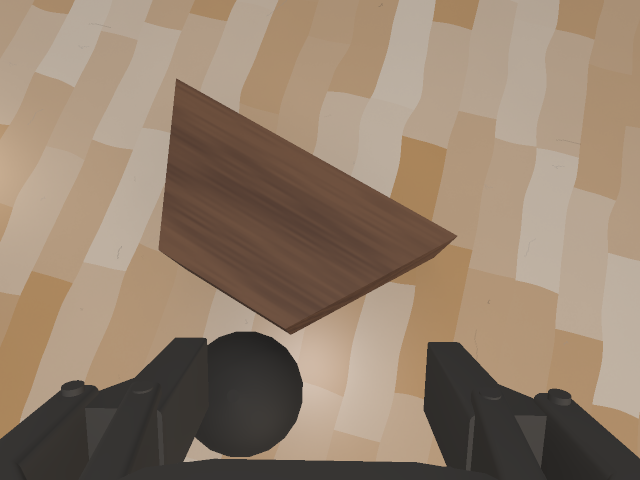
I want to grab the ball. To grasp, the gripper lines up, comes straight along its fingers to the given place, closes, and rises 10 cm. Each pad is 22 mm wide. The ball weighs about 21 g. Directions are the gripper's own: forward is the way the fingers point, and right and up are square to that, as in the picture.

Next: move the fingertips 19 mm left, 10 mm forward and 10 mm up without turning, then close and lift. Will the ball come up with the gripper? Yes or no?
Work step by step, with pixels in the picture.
Open fingertips: (153, 327) and (358, 331)
Their height above the table: 39 mm
Way in: clear.
The fingers overlap it by 6 mm from their tips.
They meet a corner or a slope.
That's too steep for friction to hold.
Answer: No

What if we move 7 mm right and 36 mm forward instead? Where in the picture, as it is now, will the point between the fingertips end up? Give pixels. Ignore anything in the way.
(336, 331)

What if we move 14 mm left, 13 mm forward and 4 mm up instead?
(273, 343)

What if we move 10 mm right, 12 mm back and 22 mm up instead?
(354, 319)

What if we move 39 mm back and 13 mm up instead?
(316, 403)

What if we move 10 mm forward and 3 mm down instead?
(316, 370)

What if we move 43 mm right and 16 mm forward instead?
(446, 354)

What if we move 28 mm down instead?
(315, 458)
